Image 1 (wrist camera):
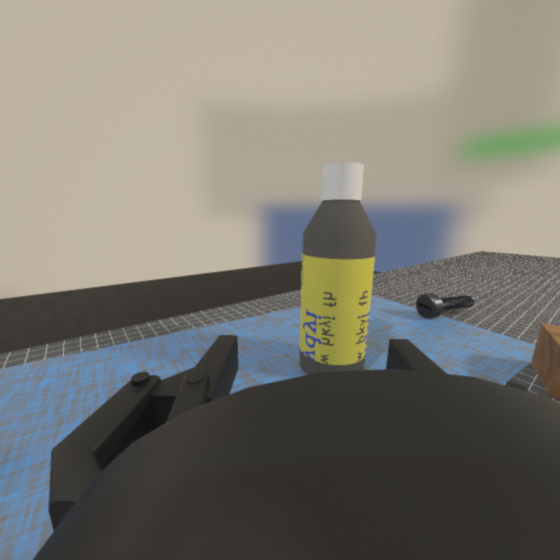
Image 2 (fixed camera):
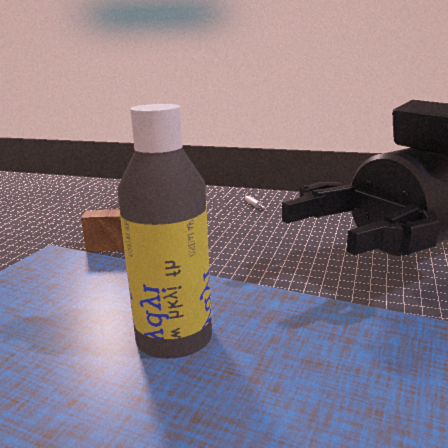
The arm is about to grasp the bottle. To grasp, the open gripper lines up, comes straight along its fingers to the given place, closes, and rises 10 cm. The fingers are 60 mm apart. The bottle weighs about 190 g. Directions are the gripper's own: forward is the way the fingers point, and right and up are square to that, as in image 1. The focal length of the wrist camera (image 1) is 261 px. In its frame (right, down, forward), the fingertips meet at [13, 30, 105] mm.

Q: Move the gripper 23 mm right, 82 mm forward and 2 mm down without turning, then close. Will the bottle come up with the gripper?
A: No

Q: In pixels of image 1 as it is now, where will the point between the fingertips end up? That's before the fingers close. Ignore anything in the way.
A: [335, 298]
